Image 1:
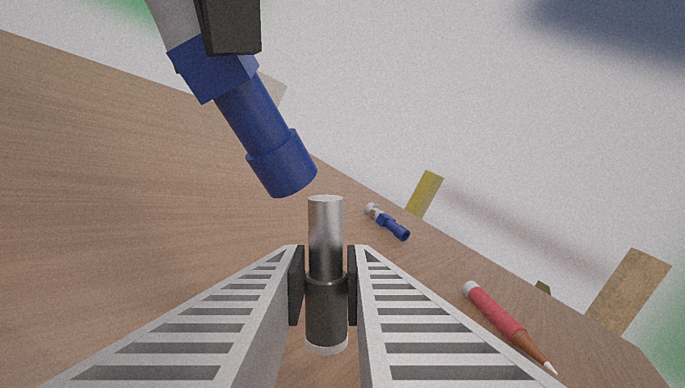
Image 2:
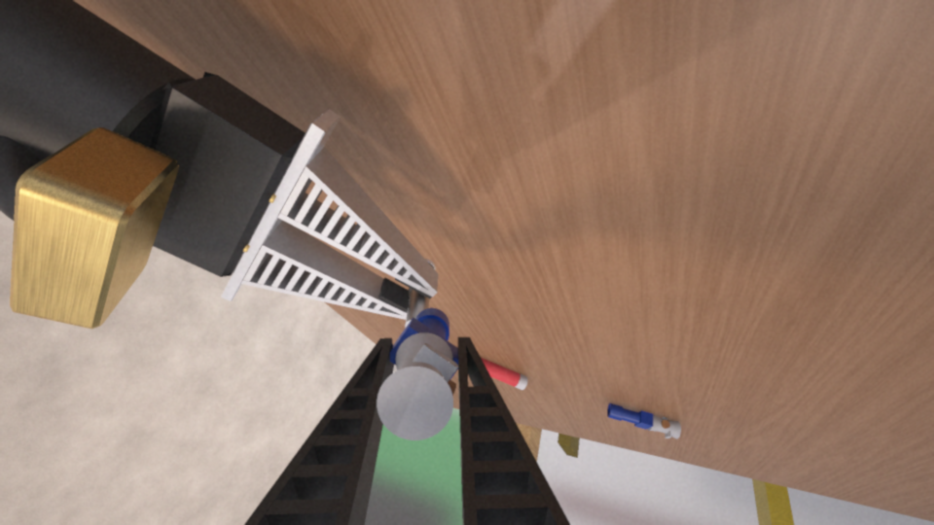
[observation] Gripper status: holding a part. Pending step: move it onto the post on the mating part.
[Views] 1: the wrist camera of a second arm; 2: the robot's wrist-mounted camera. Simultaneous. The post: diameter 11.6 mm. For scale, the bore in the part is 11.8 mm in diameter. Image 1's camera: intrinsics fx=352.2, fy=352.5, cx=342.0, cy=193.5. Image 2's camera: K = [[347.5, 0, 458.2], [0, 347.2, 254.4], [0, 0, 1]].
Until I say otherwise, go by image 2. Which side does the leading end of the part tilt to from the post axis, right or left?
Right
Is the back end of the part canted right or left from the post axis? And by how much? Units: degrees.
Left, 3 degrees
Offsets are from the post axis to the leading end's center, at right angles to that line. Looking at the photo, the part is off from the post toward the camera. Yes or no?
Yes
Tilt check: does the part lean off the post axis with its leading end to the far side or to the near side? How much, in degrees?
Far side, 32 degrees
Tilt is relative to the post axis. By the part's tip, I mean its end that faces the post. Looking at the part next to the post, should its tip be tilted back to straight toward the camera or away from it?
Its tip should be tilted back toward the camera.
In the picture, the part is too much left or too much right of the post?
Too much right
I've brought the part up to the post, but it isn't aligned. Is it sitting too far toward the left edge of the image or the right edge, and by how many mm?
The right edge, 8.2 mm
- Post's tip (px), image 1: (325, 197)
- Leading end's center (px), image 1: (293, 181)
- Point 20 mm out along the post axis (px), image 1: (324, 135)
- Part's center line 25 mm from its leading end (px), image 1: (252, 115)
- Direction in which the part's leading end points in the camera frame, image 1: [0.43, 0.78, 0.46]
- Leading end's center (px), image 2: (431, 325)
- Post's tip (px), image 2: (415, 326)
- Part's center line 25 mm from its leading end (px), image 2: (428, 340)
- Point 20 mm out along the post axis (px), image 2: (411, 357)
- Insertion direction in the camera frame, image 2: [0.00, -0.58, 0.81]
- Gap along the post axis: 4.7 mm
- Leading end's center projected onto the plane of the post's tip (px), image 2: (432, 318)
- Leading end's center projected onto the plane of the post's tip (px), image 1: (294, 195)
